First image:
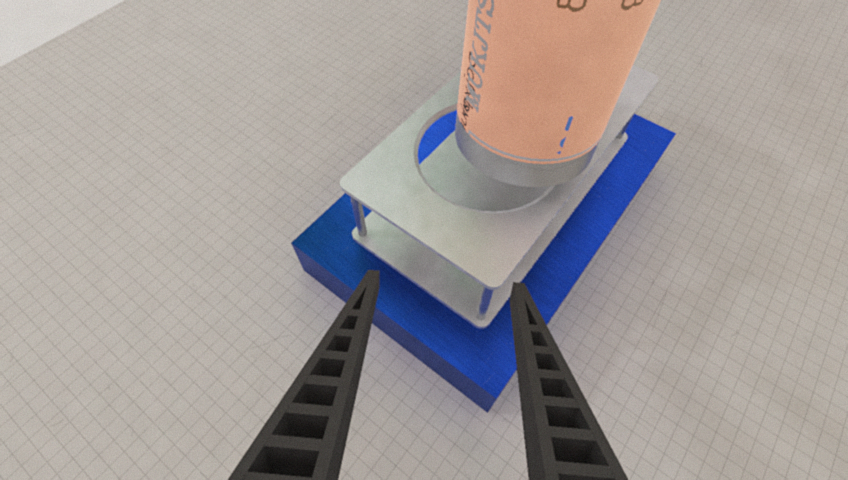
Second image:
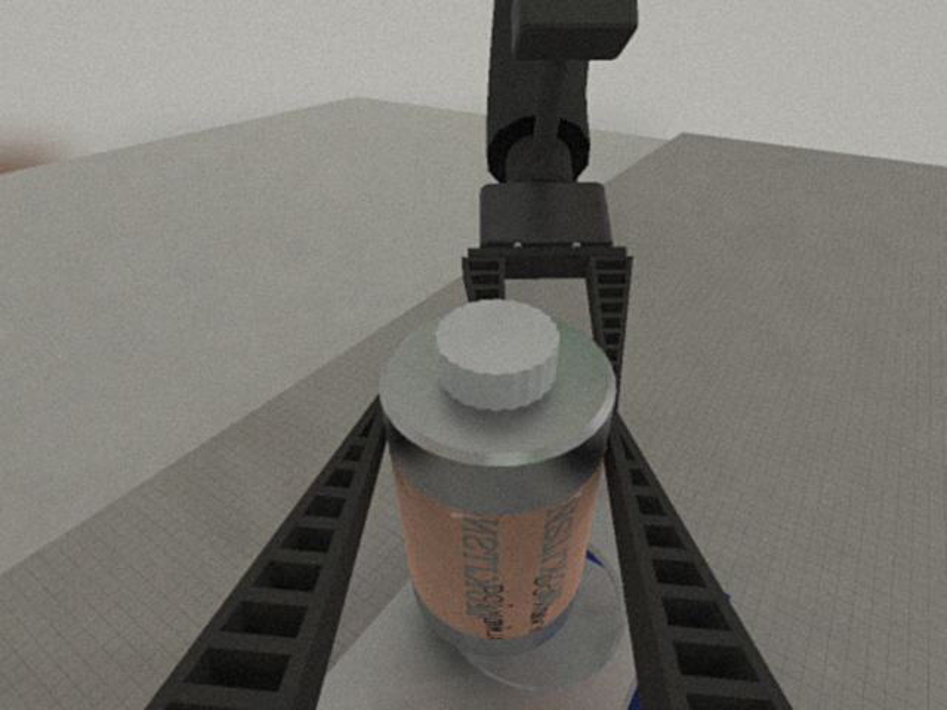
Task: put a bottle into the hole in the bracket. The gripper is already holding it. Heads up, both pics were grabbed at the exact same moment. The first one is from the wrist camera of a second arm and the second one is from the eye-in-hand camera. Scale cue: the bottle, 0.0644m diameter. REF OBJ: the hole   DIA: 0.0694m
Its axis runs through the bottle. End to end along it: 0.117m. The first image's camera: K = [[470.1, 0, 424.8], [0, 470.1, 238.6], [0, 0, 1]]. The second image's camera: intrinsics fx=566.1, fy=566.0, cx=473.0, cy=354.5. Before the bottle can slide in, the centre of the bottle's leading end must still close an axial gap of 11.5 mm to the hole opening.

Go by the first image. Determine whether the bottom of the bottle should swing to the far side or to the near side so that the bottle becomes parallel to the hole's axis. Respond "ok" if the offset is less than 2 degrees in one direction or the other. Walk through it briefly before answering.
If it were straight, the bottle would be seen about 45° from end-on
It's seen about 50° from end-on
Its upper end leans 50 - 45 = 5° to the far side, so its bottom points to the near side
=> Far side

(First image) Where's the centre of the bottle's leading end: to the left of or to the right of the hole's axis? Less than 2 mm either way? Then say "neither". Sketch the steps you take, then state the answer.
Bottom at (523, 139), hole at (487, 151)
Gap along the axis ≈ 11.5 mm
Pushed straight in, it lands at (518, 155)
Its miss has a component of 31.0 px right
Scale that way ≈ 2.05 px/mm
Offset = 31.0 / 2.05 = 15.1 mm
=> Right
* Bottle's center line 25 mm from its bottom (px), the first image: (534, 94)
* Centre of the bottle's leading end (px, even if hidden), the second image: (495, 573)
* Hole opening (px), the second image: (532, 594)
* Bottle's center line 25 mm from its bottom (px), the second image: (495, 536)
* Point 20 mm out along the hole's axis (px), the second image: (535, 563)
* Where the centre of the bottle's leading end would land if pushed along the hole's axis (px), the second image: (494, 590)
